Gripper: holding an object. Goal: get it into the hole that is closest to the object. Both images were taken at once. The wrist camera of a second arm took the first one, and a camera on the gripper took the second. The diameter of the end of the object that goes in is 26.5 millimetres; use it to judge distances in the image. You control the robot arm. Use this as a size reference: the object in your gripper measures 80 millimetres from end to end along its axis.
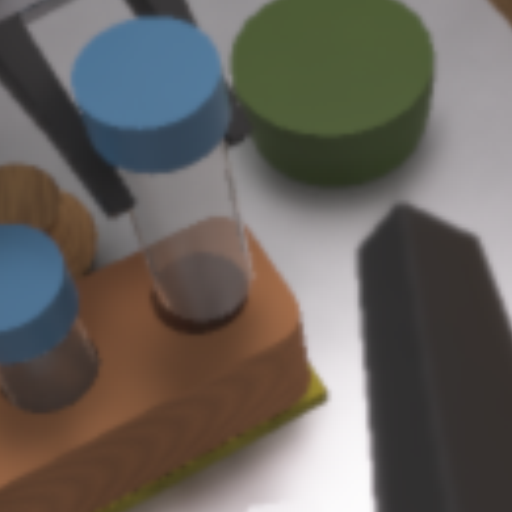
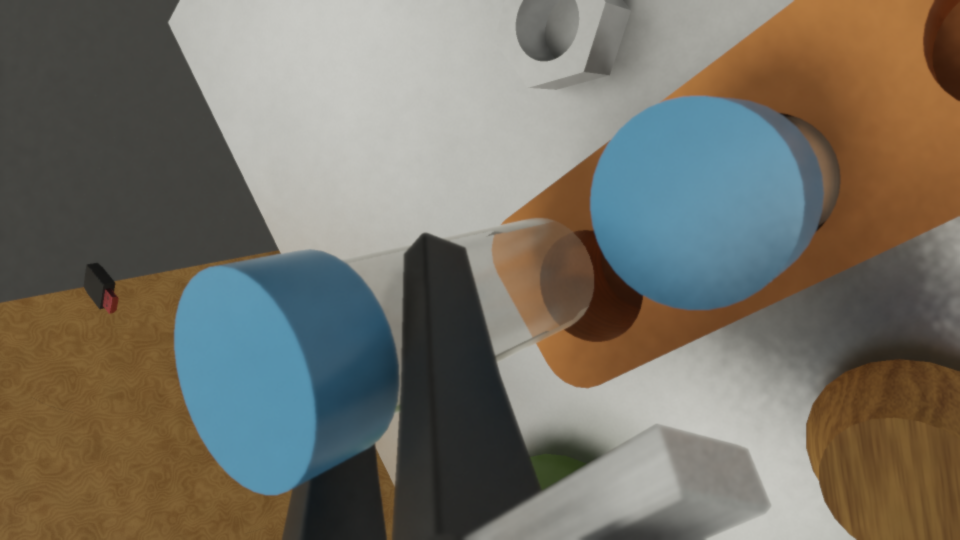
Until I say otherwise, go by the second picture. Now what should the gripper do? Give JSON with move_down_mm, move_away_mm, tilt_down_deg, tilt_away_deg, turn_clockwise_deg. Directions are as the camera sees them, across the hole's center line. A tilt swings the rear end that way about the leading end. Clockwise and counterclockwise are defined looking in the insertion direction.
{"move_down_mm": 6.6, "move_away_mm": -1.7, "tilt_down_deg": 0, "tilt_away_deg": 0, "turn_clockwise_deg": 0}
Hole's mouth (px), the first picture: (199, 292)
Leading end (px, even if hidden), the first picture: (205, 280)
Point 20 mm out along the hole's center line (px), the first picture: (187, 251)
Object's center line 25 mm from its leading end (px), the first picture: (189, 225)
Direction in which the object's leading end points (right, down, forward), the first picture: [0.02, 0.47, 0.88]
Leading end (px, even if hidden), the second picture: (544, 274)
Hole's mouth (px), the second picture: (588, 286)
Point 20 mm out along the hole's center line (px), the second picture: (547, 304)
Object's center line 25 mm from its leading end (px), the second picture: (480, 297)
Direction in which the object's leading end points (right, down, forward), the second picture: [0.59, -0.18, 0.78]
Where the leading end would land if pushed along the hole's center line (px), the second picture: (572, 264)
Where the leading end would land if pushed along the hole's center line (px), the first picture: (212, 308)
